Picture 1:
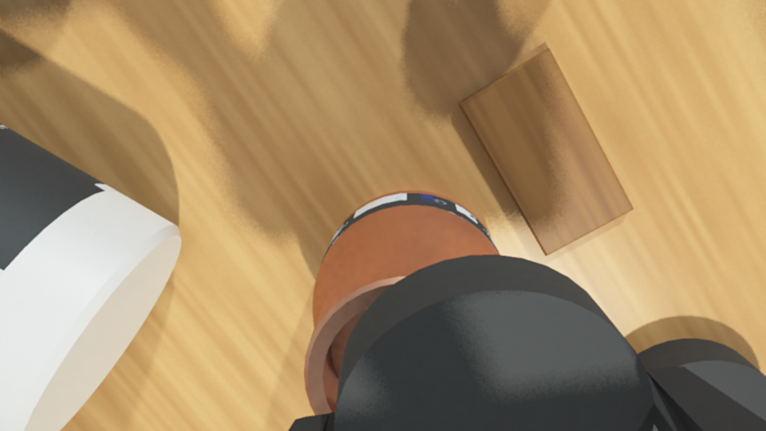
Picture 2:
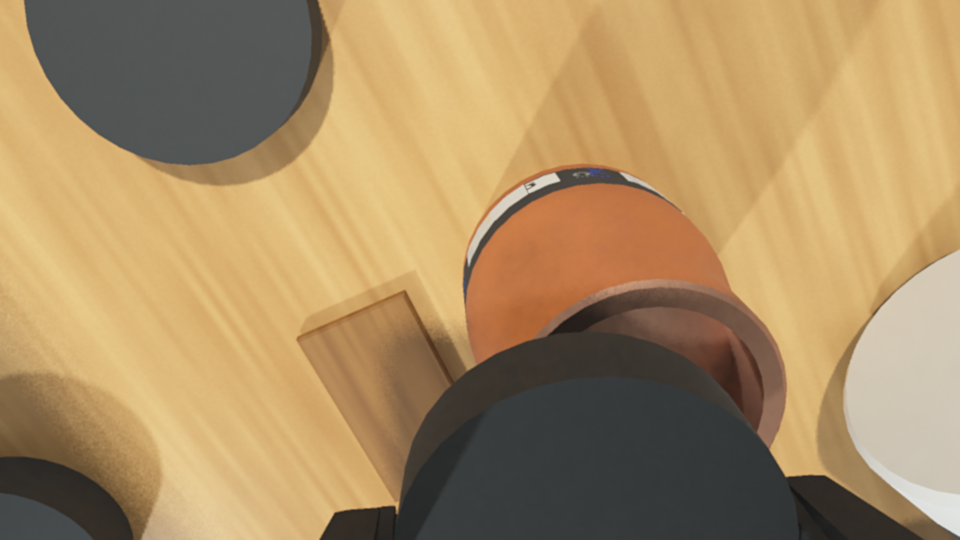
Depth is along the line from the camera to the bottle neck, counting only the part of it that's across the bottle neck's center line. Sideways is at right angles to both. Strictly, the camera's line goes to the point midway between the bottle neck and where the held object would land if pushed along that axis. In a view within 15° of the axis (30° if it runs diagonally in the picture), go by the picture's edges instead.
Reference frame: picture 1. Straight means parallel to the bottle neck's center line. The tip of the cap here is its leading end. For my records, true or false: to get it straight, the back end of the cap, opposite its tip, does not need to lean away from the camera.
True
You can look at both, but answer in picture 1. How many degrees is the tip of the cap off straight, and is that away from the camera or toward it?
4°, toward the camera
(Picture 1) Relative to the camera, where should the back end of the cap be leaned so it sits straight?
Toward the camera
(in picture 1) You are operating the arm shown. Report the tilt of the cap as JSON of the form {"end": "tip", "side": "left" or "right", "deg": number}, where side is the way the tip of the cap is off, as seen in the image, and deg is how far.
{"end": "tip", "side": "left", "deg": 3}
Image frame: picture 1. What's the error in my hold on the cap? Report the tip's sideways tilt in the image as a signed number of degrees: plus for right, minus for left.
-3°
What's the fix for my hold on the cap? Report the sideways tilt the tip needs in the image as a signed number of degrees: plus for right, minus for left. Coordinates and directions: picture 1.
3°
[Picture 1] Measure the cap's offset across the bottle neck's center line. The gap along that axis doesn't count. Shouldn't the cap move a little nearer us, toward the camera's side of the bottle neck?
No
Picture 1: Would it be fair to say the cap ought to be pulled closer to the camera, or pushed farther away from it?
pushed
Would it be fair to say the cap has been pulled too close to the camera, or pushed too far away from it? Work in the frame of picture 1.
pulled
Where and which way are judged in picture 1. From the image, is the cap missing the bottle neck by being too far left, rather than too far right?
No
